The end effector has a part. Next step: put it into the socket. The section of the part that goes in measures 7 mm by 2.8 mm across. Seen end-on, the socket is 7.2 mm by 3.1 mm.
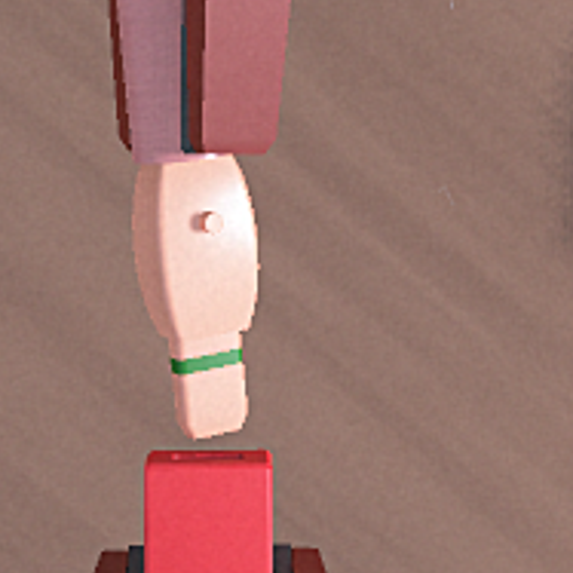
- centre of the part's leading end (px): (213, 431)
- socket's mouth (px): (208, 457)
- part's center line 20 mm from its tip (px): (193, 230)
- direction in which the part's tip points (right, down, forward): [0.10, 0.99, 0.08]
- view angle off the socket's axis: 80°
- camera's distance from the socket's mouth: 17.6 cm
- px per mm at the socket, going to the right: 10.3
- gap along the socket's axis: 2 mm
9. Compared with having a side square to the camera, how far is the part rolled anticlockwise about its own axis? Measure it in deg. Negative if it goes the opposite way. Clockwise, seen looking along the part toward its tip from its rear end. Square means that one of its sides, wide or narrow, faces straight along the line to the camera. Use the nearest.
+23
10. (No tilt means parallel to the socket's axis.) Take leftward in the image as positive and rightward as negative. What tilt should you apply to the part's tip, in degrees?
5°
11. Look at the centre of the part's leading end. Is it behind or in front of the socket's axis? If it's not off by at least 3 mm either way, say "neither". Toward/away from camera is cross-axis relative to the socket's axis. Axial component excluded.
neither
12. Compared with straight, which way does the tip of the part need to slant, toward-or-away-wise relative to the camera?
Toward the camera
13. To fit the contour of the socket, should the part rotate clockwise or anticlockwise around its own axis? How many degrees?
clockwise, 25°
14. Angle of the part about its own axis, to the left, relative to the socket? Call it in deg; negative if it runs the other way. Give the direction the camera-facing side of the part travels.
-25
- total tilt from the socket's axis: 8°
